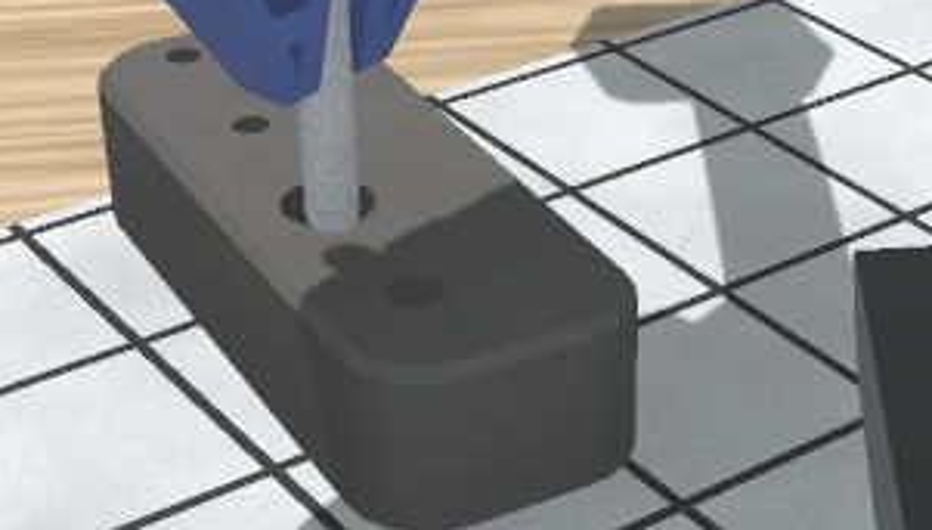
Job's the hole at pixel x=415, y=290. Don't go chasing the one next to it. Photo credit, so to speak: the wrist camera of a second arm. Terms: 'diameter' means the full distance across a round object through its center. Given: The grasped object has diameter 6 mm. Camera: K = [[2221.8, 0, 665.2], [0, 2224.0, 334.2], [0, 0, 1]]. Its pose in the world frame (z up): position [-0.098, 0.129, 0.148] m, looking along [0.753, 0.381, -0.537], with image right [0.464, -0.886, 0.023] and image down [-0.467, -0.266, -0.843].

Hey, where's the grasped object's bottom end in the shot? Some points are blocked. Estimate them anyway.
(334,231)

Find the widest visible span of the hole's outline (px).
61 px

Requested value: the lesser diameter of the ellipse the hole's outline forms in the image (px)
31 px

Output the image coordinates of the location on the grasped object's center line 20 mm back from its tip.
(323,69)

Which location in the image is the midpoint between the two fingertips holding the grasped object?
(316,73)

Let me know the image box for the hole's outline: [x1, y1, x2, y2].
[385, 275, 445, 306]

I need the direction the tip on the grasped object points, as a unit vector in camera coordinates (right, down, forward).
[-0.02, 0.84, 0.54]

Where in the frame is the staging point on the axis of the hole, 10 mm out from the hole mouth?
(411,211)

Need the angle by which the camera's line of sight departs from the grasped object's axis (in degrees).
60°

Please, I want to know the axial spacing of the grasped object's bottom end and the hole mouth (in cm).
0.26 cm

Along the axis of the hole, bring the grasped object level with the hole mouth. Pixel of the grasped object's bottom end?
(335,252)

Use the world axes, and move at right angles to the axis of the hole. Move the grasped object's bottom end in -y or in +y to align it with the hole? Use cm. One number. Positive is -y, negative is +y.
1.23

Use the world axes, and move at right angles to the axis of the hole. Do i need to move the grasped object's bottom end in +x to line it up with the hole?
No

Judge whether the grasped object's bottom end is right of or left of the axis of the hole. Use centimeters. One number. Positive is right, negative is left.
-0.85

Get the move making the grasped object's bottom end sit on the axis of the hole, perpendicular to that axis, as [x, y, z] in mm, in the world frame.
[-2.5, -12.3, 0.0]

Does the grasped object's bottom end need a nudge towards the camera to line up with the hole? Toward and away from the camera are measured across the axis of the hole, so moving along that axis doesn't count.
Yes

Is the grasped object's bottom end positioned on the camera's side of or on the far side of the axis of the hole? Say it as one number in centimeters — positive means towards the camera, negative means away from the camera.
-0.92

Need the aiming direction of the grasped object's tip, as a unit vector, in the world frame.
[0.00, 0.00, -1.00]
